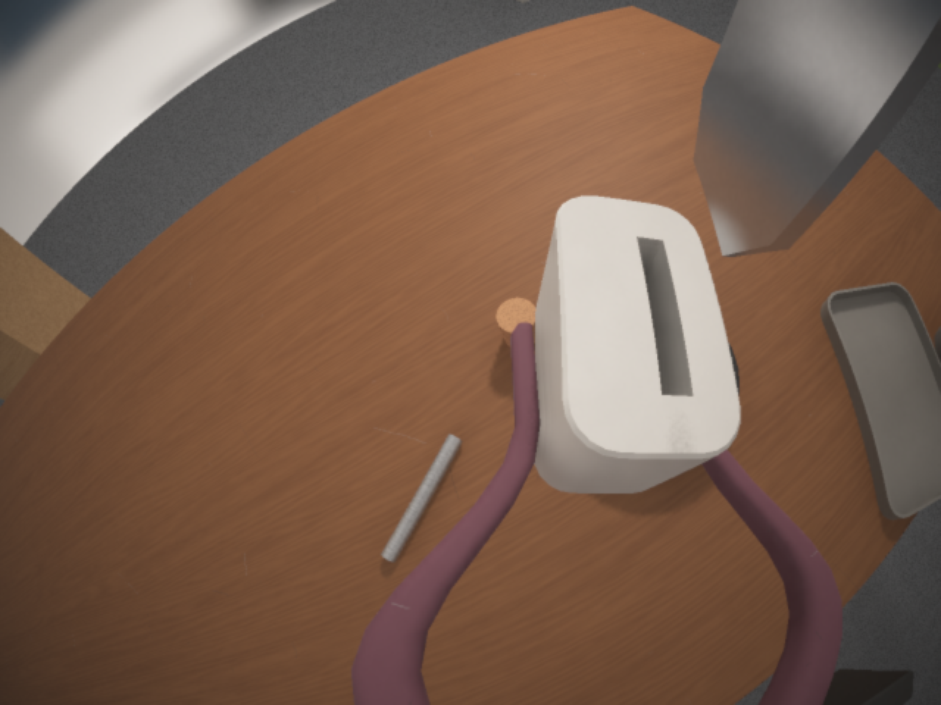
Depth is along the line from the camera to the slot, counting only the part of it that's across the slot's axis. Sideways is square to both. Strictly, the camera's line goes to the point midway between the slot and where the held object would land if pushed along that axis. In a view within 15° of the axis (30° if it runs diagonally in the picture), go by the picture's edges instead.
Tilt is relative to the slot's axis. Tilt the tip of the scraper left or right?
Right
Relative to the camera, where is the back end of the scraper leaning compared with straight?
Toward the camera
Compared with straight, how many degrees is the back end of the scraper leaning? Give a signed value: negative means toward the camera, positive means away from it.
-4°
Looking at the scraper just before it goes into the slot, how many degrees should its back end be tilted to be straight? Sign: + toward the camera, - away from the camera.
-4°
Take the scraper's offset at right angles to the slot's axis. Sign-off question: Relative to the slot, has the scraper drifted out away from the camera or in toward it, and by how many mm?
Out away from the camera, 3 mm
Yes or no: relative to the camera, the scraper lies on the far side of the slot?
Yes
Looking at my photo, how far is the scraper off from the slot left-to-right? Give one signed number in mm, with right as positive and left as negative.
-2 mm
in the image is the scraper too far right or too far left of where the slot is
too far left
